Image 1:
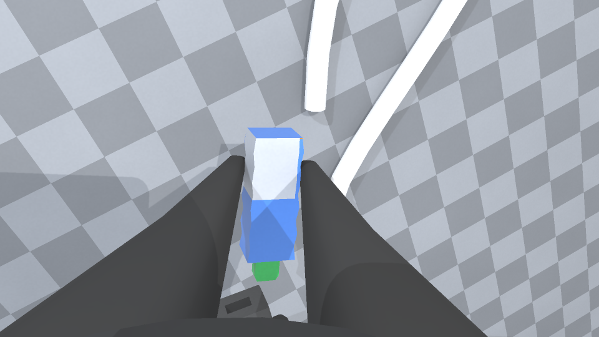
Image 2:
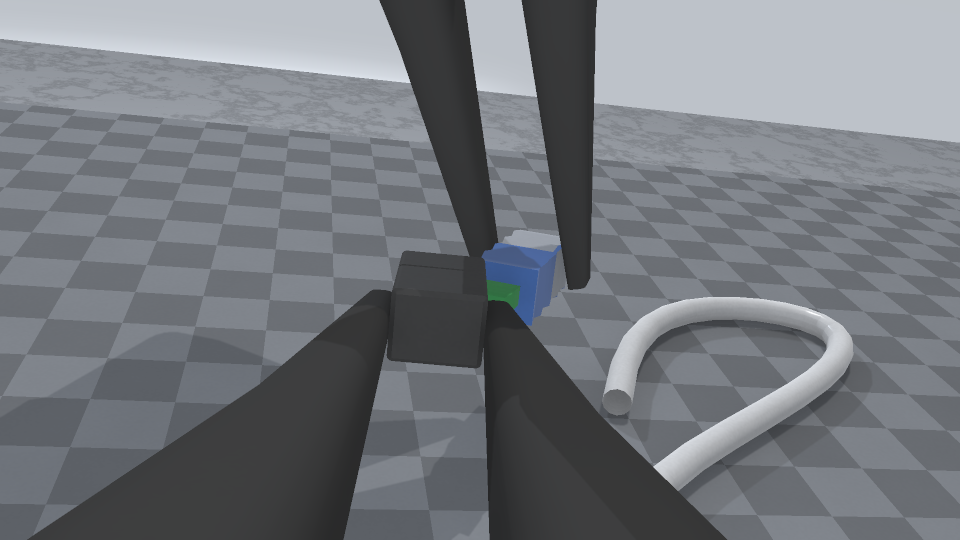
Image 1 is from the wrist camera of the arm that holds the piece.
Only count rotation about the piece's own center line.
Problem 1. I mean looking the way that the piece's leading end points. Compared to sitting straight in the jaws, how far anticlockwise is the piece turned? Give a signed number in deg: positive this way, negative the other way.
16
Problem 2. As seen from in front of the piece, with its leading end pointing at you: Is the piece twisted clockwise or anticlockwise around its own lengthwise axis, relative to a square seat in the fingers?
Clockwise
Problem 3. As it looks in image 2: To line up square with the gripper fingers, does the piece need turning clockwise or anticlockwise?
Anticlockwise
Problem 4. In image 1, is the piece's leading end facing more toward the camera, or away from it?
Away
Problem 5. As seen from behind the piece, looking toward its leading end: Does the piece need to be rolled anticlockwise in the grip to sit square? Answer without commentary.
No
